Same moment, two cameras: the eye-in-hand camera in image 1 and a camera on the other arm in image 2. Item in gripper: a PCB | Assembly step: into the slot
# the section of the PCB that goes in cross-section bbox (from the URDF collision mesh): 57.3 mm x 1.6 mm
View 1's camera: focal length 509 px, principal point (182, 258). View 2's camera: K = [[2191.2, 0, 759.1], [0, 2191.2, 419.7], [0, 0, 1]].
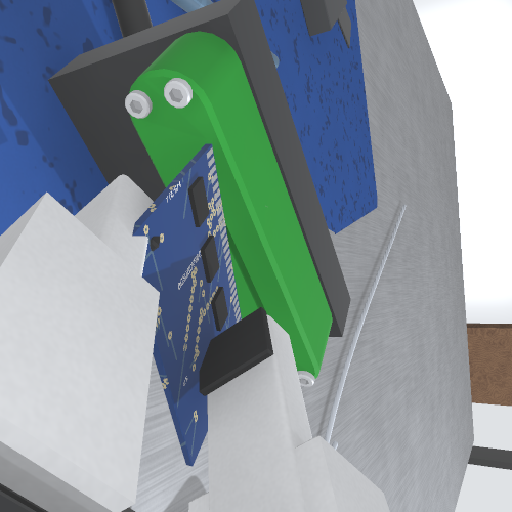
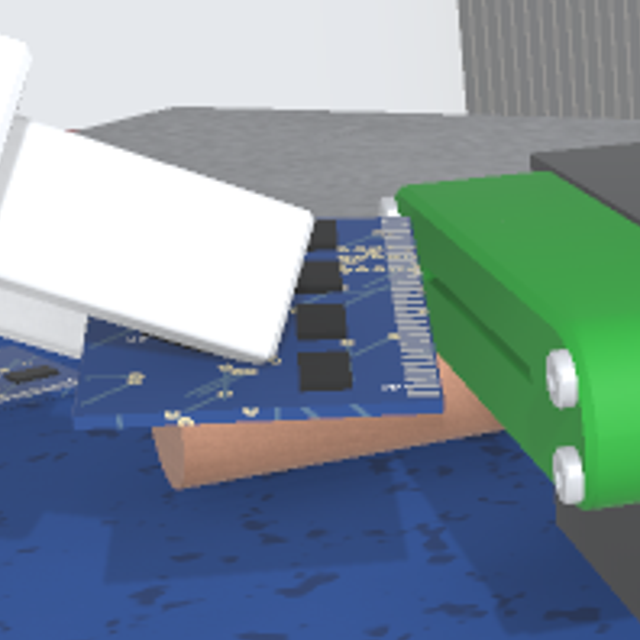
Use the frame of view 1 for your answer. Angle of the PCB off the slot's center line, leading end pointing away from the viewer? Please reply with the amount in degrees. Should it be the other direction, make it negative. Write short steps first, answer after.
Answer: If it were straight, the PCB would be seen about 47° from end-on
It's seen about 39° from end-on
Its back end leans 47 - 39 = 8° toward the viewer, so its leading end points away from the viewer
Final answer: +8
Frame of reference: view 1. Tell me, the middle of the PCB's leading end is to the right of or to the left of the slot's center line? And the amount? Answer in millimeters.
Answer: 4.1 mm left
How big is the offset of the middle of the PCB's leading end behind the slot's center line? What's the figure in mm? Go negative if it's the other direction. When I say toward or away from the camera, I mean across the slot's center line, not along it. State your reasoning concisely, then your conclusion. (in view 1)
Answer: View 1: leading end at (227, 254), slot at (241, 264)
View 2: leading end at (426, 305), slot at (472, 319)
Let g be the gap along the axis, d the offset away from view 1's camera, and s the offset to the right in view 1
s ≈ -4.1 mm
In view 1 it looks -1.1 mm out along the axis: 0.74 g + 0.68 d + 0.01 s = -1.1
In view 2 it looks 5.4 mm out along the axis: 0.98 g - 0.12 d - 0.16 s = 5.4
Solving: g = 4.1 mm, d = -6.0 mm
Final answer: -6.0
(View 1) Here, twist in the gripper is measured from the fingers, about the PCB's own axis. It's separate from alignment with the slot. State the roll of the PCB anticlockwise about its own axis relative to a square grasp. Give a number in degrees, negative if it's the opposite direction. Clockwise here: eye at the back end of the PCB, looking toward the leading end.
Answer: -30
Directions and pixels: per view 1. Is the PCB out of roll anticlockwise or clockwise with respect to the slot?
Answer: clockwise
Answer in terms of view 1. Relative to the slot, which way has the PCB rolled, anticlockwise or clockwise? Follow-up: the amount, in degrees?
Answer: 11° clockwise
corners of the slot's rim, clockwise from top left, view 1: (195, 174), (202, 172), (277, 337), (271, 337)
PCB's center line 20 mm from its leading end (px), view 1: (199, 304)
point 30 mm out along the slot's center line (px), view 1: (200, 356)
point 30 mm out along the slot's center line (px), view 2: (221, 350)
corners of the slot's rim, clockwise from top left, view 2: (424, 265), (529, 366), (530, 383), (426, 280)
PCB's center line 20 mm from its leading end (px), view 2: (260, 311)
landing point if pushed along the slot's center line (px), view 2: (459, 301)
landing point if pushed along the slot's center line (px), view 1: (233, 243)
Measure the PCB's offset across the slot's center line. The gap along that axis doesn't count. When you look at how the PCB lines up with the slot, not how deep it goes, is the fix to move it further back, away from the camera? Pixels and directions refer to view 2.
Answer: No
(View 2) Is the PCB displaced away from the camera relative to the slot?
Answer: Yes
